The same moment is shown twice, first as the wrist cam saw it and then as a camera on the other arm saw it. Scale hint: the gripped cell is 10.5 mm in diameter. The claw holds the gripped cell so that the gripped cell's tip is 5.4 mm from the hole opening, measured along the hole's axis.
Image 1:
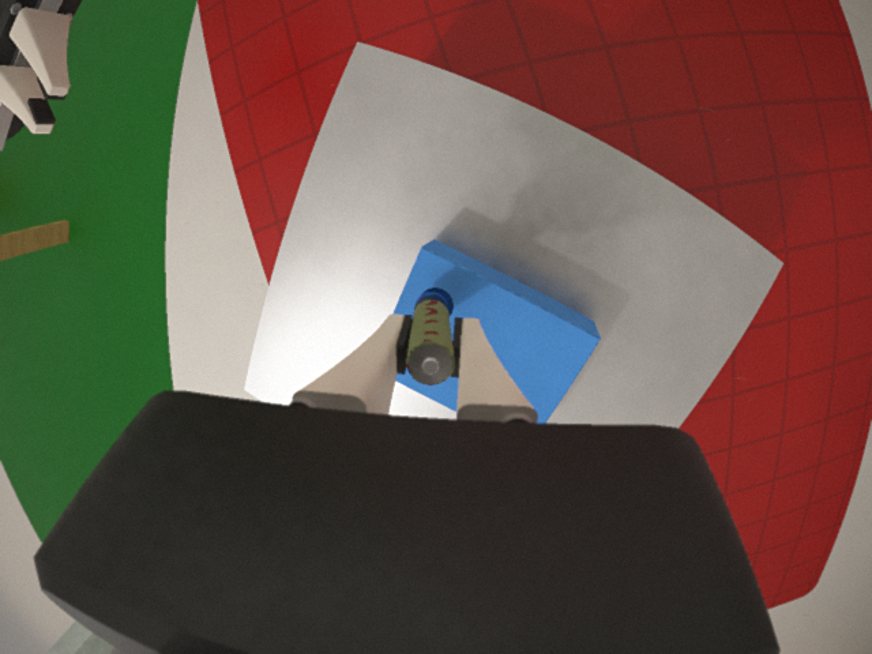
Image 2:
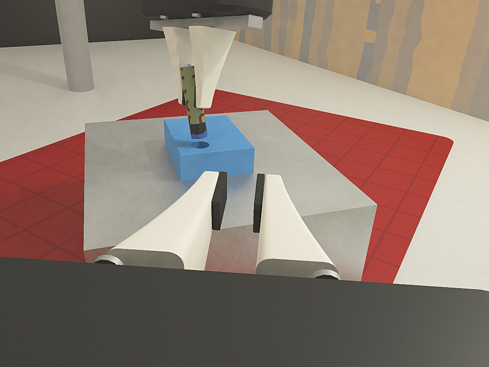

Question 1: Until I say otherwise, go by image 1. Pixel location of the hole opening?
(435, 305)

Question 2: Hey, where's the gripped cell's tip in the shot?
(431, 307)

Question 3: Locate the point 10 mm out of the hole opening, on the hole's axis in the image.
(428, 314)

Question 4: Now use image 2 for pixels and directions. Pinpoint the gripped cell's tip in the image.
(199, 137)

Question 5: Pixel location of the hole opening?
(200, 144)

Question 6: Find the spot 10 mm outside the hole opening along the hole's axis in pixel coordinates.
(199, 130)

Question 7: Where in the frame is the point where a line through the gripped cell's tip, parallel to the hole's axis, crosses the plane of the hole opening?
(199, 145)

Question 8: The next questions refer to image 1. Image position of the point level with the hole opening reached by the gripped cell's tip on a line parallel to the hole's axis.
(435, 303)

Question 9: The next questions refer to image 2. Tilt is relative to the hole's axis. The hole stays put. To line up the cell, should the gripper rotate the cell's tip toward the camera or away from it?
Rotate the tip 10° away from the camera.

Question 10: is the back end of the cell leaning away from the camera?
yes

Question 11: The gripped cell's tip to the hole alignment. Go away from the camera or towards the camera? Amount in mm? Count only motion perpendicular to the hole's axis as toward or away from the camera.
away, 0.6 mm

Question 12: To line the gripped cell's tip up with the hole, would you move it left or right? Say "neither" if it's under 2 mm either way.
neither

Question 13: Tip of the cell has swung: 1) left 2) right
2

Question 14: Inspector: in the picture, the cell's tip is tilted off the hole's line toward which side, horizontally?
Right
